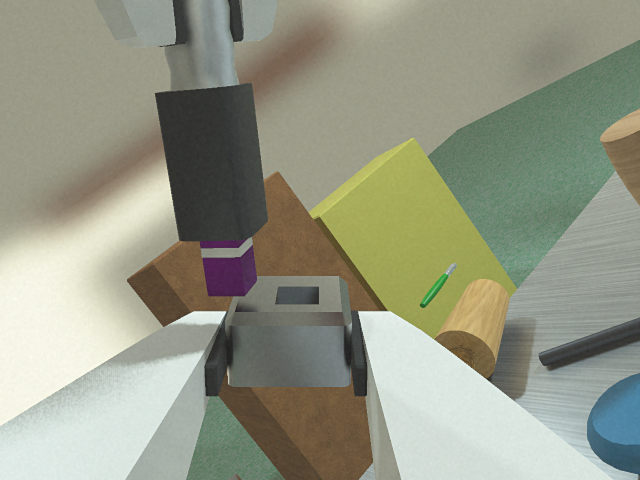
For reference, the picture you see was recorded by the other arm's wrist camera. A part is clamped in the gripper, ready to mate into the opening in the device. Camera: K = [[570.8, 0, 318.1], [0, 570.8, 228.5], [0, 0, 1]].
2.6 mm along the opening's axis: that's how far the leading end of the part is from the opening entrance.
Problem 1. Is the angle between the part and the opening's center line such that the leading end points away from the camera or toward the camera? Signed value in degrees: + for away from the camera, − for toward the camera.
-2
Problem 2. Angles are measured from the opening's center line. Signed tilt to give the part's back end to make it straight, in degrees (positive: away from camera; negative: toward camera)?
-2°
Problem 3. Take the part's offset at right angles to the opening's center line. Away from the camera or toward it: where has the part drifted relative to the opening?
Toward it
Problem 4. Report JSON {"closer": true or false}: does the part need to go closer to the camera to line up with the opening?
{"closer": false}
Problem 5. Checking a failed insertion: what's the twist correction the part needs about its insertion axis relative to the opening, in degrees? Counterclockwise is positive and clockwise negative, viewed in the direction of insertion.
12°
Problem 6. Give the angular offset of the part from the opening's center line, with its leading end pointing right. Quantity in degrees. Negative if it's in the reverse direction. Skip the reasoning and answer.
5
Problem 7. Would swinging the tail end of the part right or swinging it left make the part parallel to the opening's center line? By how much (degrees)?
right, 5 degrees
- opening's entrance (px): (297, 295)
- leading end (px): (233, 289)
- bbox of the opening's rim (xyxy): [275, 286, 319, 304]
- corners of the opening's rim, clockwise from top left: (277, 286), (319, 286), (319, 304), (275, 304)
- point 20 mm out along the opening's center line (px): (296, 204)
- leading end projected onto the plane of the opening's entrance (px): (234, 300)
